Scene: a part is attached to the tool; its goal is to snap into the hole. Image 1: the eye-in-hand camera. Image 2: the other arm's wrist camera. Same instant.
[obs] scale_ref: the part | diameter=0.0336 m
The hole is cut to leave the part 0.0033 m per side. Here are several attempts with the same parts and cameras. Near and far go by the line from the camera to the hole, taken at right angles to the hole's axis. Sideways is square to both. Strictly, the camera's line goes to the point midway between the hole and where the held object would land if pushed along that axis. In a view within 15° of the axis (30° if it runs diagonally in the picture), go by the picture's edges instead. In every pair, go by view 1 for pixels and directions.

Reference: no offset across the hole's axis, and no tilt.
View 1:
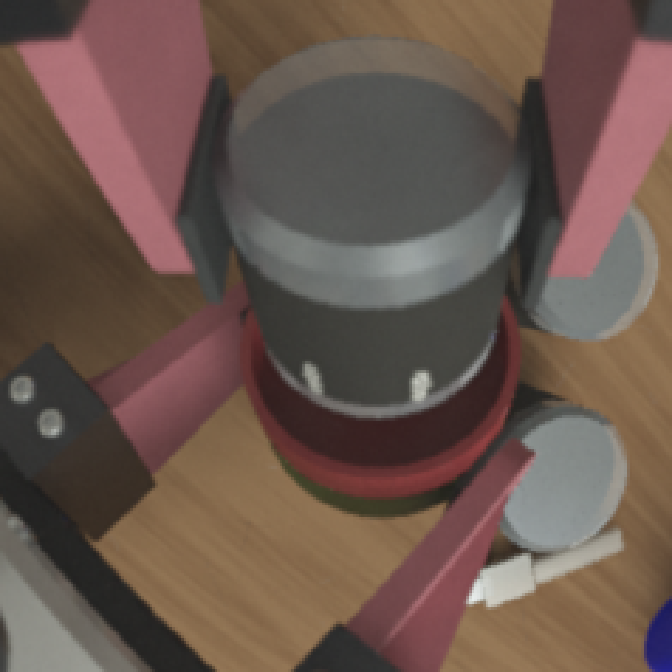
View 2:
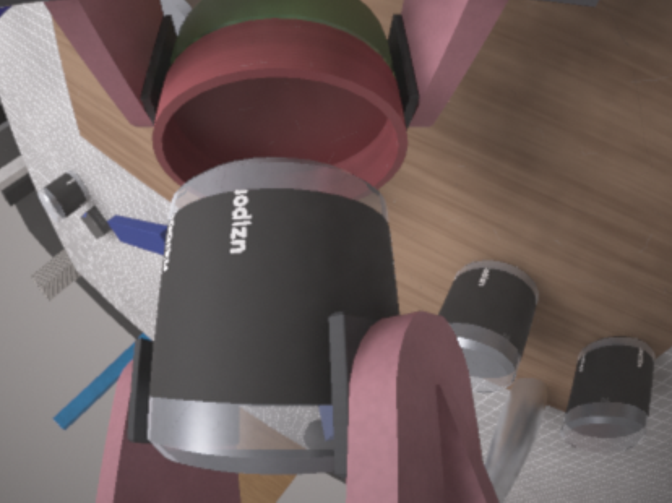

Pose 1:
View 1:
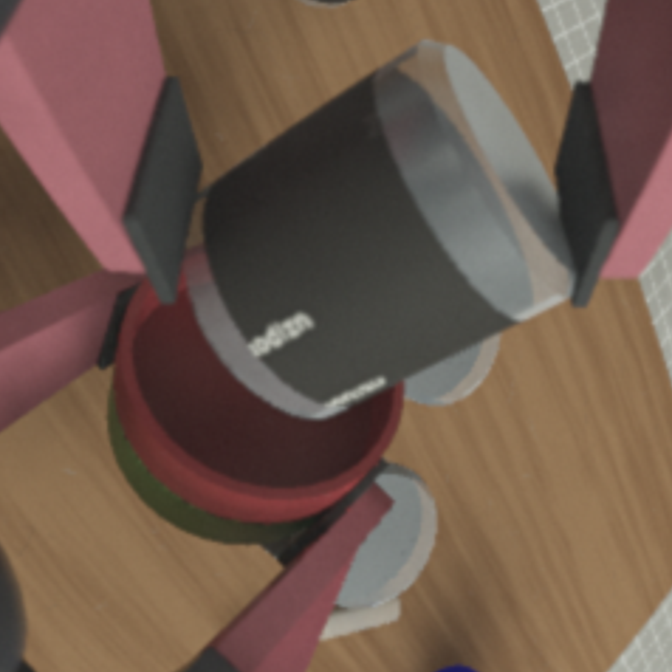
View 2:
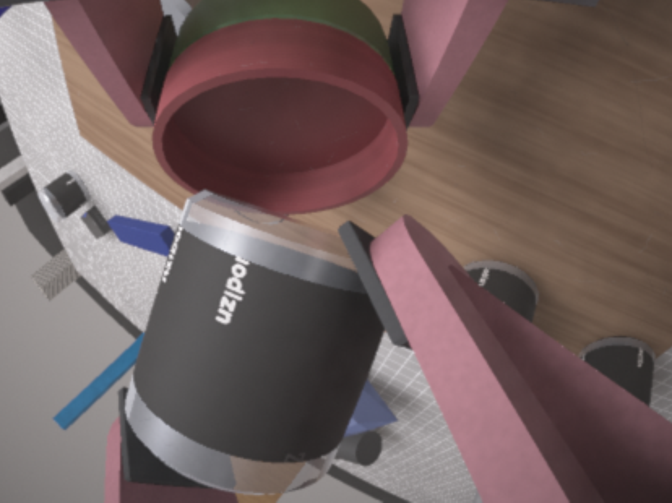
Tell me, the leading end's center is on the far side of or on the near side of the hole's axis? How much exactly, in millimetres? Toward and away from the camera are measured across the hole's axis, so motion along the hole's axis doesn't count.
near side, 1 mm
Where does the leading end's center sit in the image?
(264, 303)
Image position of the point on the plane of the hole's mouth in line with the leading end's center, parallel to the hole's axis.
(240, 351)
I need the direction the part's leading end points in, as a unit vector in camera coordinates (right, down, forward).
[-0.83, 0.46, 0.31]

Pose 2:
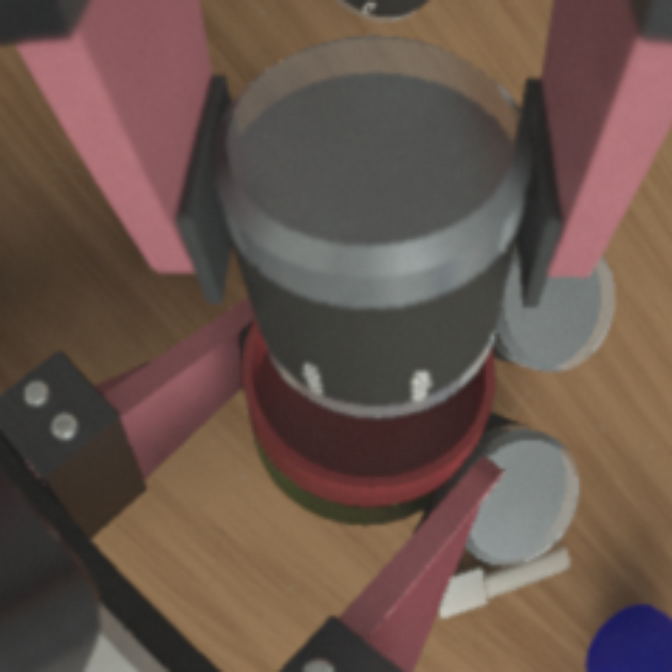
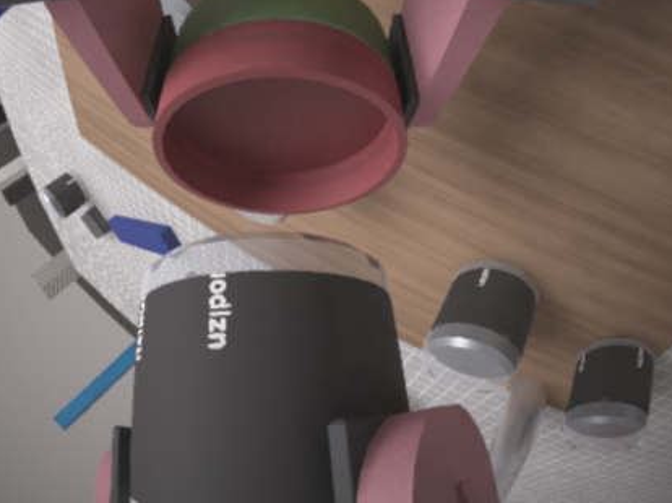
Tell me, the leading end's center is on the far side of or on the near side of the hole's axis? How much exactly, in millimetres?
near side, 3 mm
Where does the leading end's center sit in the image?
(378, 313)
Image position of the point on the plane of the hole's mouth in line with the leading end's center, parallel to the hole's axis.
(369, 380)
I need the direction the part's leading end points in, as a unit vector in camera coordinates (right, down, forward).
[-0.05, 0.56, 0.83]

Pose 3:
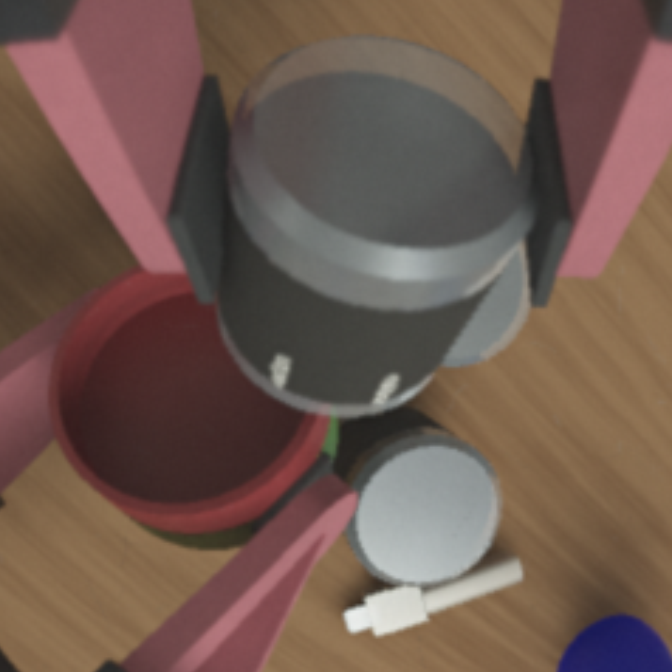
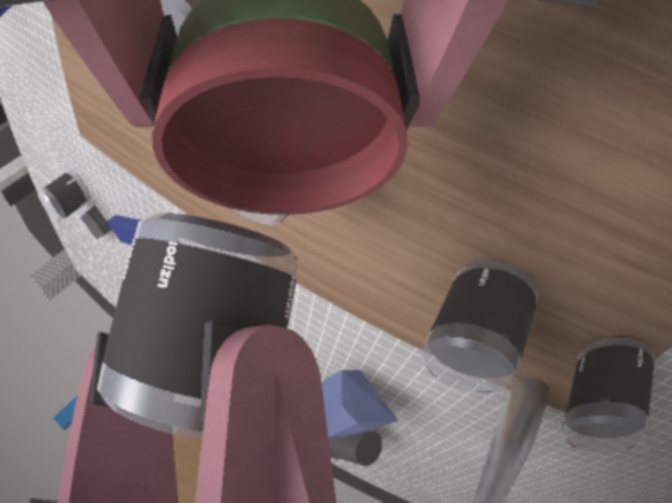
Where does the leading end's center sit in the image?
(333, 311)
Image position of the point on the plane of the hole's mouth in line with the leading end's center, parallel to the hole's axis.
(336, 331)
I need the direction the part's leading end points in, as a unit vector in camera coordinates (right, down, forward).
[-0.29, 0.55, 0.79]

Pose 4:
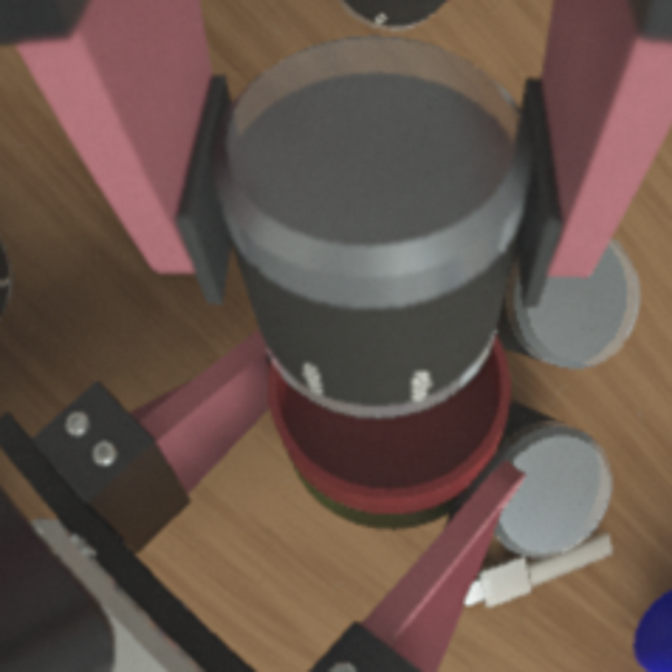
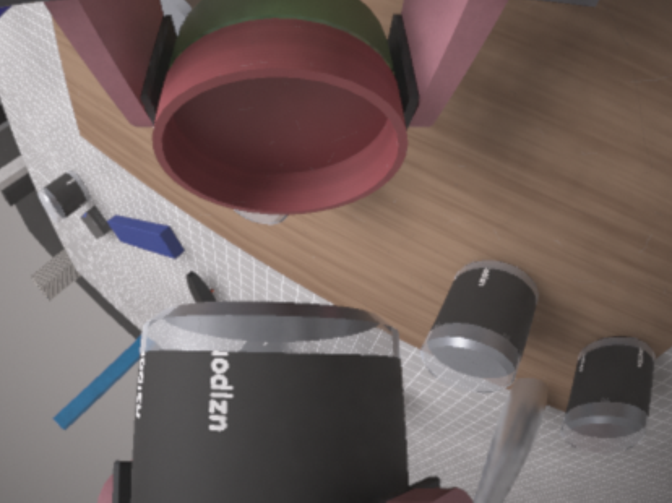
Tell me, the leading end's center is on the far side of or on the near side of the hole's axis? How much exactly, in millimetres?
near side, 2 mm
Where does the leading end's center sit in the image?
(378, 313)
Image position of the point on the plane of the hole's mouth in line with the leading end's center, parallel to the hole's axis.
(383, 393)
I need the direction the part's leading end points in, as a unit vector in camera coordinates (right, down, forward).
[-0.05, 0.56, 0.83]

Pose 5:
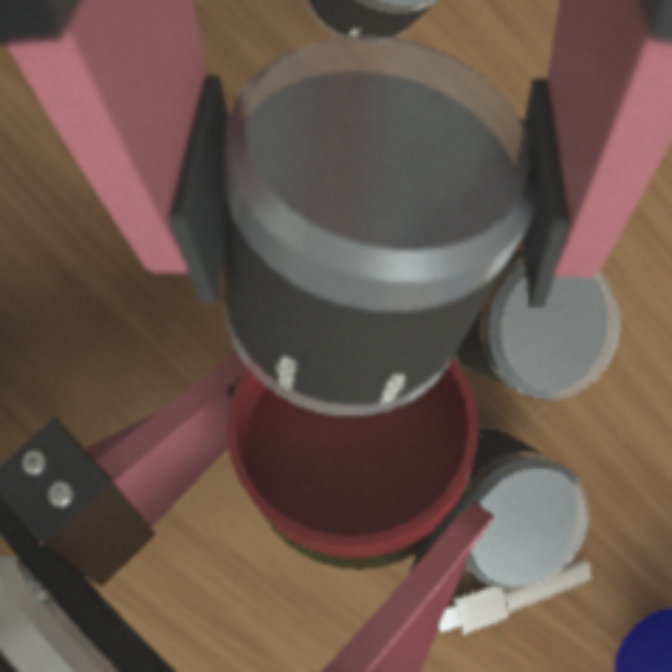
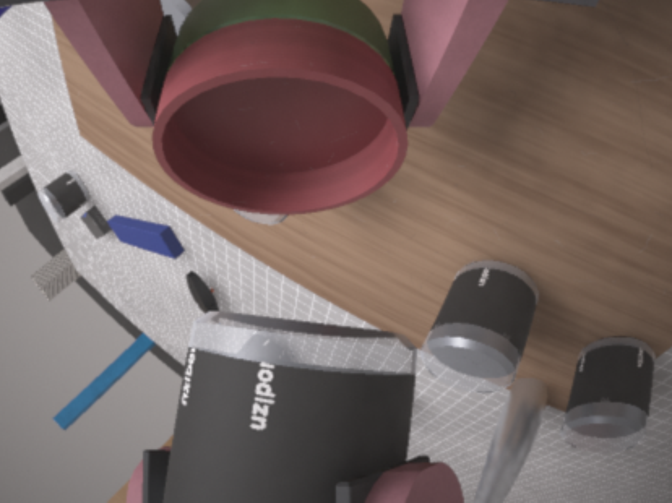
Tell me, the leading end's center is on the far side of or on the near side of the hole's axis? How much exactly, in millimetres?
far side, 6 mm
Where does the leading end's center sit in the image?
(342, 310)
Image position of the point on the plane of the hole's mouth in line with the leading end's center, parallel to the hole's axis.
(353, 388)
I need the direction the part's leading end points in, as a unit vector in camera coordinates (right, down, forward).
[-0.24, 0.54, 0.81]
